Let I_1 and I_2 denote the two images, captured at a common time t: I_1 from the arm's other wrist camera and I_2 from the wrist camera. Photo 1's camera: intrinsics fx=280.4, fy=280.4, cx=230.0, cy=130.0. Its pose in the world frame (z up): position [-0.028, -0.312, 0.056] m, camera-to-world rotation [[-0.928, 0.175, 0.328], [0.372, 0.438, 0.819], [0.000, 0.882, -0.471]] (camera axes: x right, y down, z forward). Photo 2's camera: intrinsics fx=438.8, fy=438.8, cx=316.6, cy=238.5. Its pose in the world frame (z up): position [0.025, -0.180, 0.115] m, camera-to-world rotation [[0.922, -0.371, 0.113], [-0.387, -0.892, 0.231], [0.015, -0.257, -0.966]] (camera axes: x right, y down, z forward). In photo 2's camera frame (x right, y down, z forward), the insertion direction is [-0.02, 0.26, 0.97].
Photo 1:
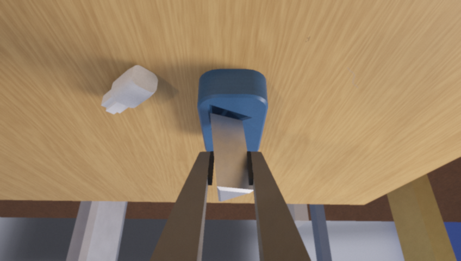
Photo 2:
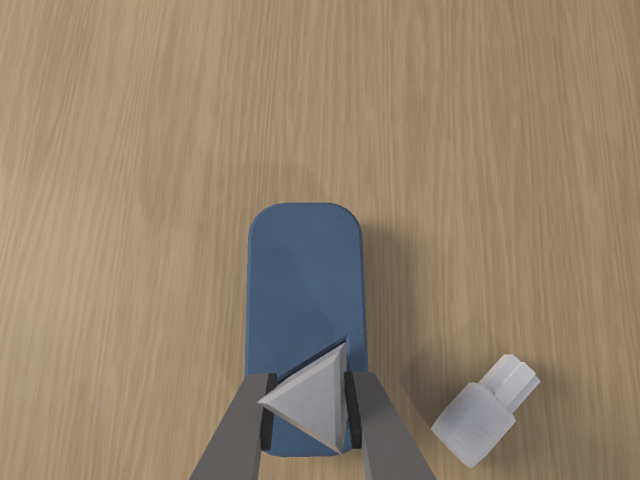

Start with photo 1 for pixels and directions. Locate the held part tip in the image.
[221, 120]
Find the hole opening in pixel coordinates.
[223, 117]
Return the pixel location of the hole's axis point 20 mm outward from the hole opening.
[223, 150]
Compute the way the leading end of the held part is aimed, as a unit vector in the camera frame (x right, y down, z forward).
[-0.11, -0.84, 0.53]
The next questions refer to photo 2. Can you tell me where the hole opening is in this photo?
[323, 381]
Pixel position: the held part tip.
[327, 376]
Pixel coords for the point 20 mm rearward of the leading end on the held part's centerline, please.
[321, 386]
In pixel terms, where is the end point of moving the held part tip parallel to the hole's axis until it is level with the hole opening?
[327, 376]
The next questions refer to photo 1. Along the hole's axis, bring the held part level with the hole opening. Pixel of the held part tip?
[221, 119]
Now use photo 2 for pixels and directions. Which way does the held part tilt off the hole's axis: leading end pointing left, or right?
Right
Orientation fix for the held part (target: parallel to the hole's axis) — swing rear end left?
No
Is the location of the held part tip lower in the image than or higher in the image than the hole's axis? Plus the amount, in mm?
2 mm higher
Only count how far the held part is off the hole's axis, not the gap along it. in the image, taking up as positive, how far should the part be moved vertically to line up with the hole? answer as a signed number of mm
-2 mm
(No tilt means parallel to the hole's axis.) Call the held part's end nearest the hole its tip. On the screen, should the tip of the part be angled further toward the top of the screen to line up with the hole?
No
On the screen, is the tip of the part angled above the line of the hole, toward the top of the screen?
Yes
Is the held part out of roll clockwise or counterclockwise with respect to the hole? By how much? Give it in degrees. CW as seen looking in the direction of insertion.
0°
